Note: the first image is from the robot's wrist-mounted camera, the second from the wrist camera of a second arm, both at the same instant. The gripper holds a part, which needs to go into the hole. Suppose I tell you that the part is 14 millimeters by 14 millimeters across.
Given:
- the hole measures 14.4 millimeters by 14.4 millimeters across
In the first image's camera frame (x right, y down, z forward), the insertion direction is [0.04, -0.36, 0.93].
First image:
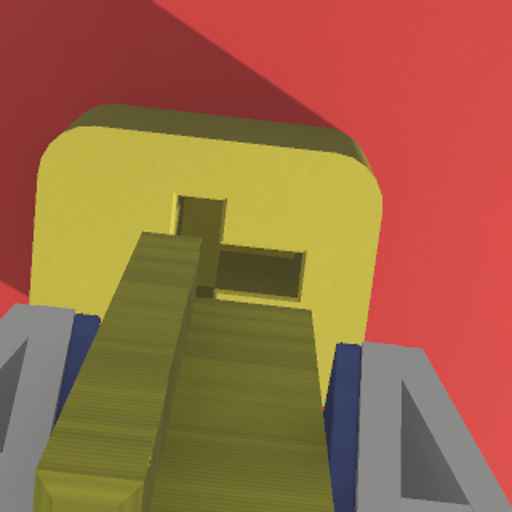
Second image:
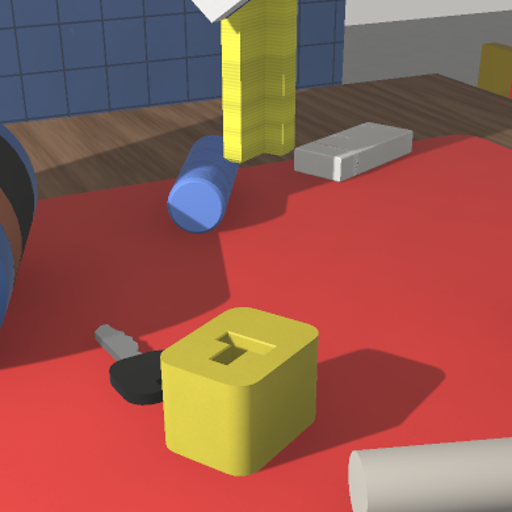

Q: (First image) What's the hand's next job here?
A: Shift the part 4.6 mm toward the bottom of the picture. Then push it straight in.
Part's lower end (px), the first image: (221, 325)
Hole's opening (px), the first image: (235, 268)
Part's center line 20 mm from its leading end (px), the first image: (213, 388)
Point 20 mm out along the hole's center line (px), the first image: (231, 306)
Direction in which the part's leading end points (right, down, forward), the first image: [0.04, -0.36, 0.93]
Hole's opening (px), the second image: (235, 350)
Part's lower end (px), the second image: (250, 155)
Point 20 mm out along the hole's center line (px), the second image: (233, 276)
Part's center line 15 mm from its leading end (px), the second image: (250, 85)
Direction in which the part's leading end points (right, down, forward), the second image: [0.02, 0.86, 0.52]
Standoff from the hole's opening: 50.0 mm
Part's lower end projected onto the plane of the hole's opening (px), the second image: (251, 353)
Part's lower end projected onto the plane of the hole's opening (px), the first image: (234, 226)
